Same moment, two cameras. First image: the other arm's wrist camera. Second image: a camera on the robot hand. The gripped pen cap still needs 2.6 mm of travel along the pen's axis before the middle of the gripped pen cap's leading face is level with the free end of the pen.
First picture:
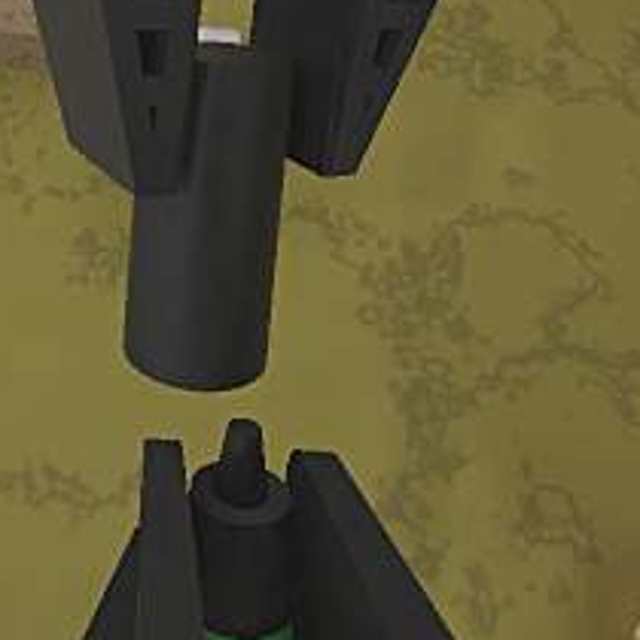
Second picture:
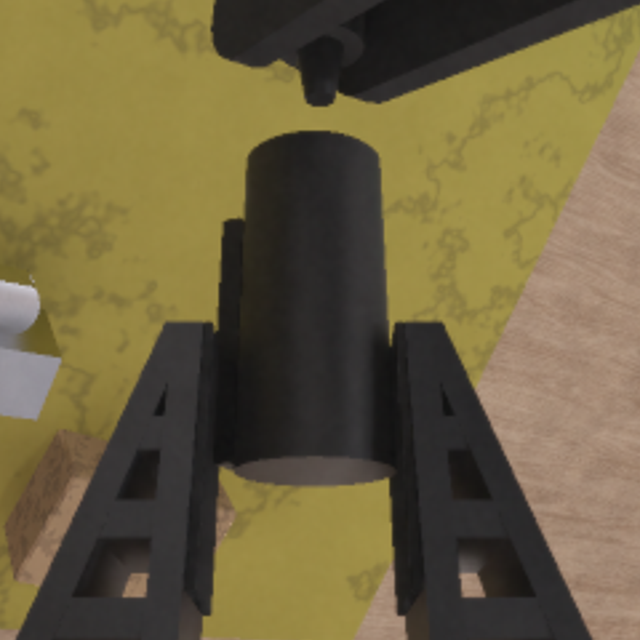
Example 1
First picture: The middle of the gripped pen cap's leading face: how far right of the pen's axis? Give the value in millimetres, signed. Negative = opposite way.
-6

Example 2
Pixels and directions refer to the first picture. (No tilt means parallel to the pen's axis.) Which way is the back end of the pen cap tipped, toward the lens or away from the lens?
Toward the lens

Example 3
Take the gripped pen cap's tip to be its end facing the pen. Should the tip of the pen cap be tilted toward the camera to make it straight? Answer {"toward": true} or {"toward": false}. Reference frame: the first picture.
{"toward": true}

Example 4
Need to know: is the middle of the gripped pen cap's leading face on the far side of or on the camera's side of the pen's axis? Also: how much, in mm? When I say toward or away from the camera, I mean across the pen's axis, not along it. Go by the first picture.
Far side, 9 mm

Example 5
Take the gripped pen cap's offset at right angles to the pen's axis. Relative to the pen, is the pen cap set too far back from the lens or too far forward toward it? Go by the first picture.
Too far back from the lens, 9 mm.
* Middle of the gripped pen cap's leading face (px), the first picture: [193, 353]
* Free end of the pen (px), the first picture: [244, 427]
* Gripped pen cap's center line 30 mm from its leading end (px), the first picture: [215, 92]
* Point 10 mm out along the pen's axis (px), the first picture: [250, 331]
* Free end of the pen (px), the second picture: [320, 99]
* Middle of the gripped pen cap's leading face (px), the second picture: [313, 162]
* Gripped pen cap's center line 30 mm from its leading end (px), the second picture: [314, 425]
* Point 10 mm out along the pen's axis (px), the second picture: [320, 181]
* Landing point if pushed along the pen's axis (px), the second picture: [313, 143]
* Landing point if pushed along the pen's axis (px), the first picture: [192, 375]

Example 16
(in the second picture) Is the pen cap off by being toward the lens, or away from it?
Away from the lens, 11 mm.

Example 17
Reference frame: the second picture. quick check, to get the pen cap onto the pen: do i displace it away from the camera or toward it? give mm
toward the camera, 11 mm
